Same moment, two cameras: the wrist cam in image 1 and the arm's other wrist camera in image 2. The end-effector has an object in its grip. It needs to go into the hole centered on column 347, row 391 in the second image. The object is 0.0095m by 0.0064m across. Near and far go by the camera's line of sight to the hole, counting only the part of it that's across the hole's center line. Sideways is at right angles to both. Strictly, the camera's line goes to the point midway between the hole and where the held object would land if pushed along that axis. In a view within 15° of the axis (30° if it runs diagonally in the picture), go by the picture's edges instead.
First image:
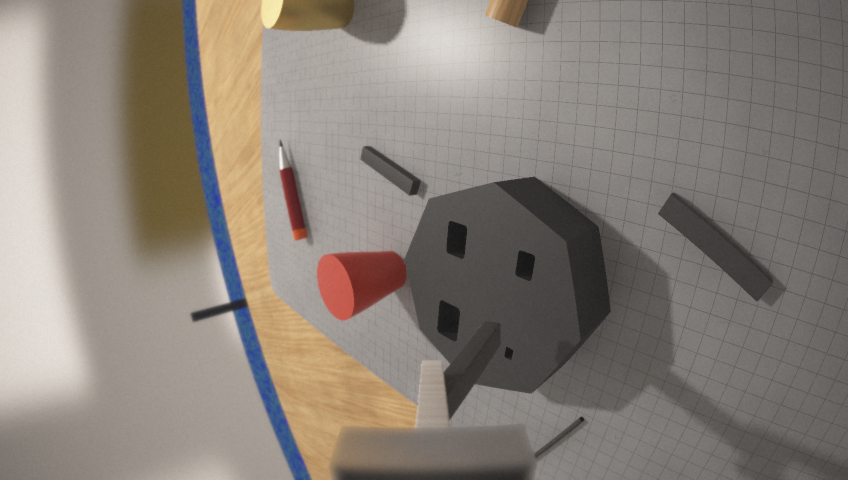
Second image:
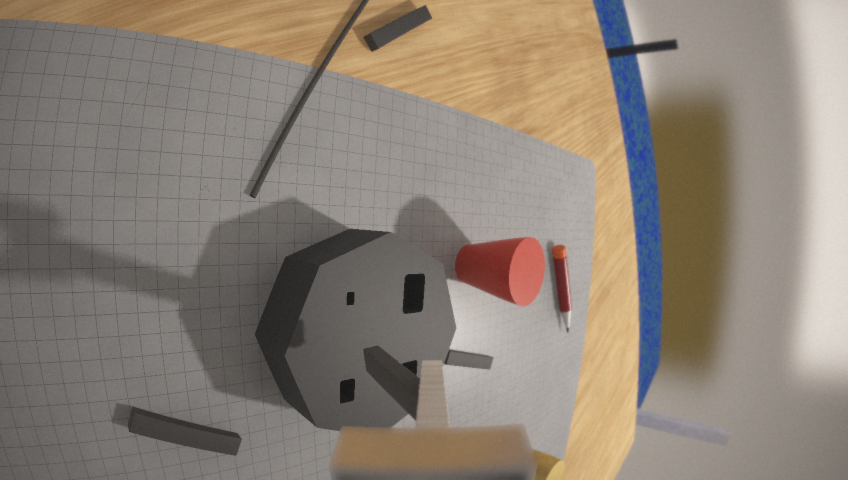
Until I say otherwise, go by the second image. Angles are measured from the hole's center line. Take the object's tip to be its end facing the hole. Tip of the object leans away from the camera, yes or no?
Yes
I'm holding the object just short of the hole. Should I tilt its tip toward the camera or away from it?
Toward the camera.
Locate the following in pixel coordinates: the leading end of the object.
(372, 358)
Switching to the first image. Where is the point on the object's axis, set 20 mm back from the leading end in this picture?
(472, 361)
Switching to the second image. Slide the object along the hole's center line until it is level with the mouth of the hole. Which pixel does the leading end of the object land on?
(344, 345)
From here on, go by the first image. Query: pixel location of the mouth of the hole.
(525, 265)
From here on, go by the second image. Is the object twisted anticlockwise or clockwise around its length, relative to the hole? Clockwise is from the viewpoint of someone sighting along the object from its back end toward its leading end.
Anticlockwise
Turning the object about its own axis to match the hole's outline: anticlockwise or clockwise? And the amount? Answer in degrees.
10° clockwise
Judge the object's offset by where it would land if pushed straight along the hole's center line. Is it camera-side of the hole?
Yes.
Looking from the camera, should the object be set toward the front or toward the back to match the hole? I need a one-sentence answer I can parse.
It should be set toward the back.
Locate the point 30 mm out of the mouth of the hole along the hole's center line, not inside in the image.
(392, 417)
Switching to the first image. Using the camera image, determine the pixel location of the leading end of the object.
(492, 333)
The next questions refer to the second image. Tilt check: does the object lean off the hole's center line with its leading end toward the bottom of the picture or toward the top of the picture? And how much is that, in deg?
9° up
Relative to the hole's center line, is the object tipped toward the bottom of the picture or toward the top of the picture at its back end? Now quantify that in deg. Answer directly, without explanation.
9° down
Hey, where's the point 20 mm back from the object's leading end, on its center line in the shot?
(392, 376)
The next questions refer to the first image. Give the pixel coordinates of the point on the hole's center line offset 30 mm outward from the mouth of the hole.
(476, 287)
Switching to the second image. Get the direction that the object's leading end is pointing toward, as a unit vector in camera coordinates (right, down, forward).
[-0.44, -0.04, 0.90]
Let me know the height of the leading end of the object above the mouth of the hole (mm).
19
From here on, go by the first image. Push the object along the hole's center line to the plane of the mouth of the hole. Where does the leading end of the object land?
(520, 316)
